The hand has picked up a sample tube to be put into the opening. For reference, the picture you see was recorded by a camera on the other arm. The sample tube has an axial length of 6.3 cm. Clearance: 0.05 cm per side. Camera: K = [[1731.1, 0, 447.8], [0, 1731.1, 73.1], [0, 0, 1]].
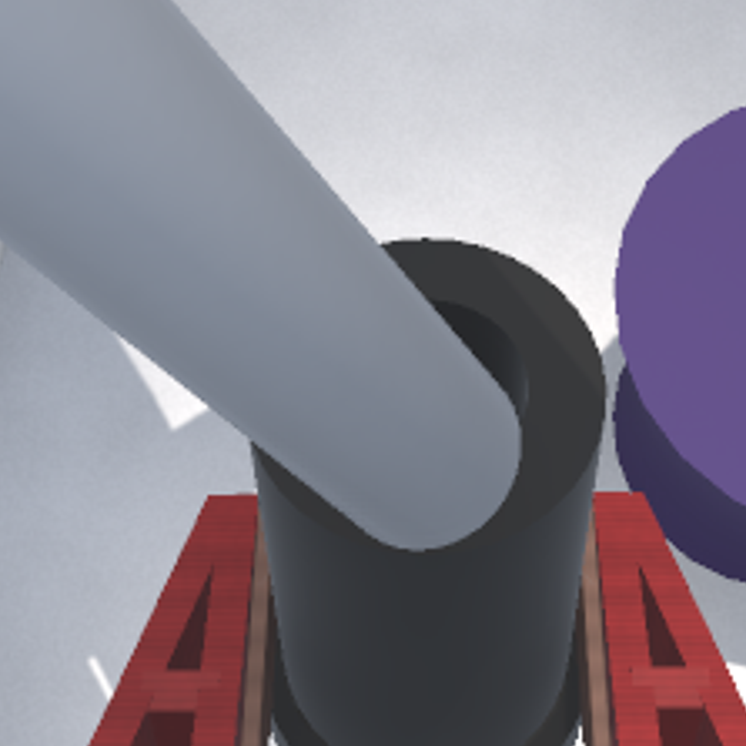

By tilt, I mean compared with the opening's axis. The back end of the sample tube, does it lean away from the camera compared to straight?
No

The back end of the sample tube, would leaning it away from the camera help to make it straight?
Yes

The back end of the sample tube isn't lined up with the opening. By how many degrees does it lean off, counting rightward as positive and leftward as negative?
-20°

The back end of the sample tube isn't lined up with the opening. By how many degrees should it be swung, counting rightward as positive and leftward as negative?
+20°

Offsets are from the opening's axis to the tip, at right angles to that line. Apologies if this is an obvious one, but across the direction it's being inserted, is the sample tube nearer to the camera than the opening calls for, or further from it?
nearer

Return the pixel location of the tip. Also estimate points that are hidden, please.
(434, 459)

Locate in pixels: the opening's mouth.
(425, 385)

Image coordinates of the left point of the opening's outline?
(323, 385)

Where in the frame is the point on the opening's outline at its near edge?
(425, 478)

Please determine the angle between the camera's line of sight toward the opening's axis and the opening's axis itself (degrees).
31°

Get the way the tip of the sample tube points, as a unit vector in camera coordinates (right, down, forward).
[0.33, 0.50, 0.80]

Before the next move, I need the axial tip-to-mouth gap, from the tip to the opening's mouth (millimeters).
2 mm

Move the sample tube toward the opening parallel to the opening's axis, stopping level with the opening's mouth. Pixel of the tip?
(434, 476)
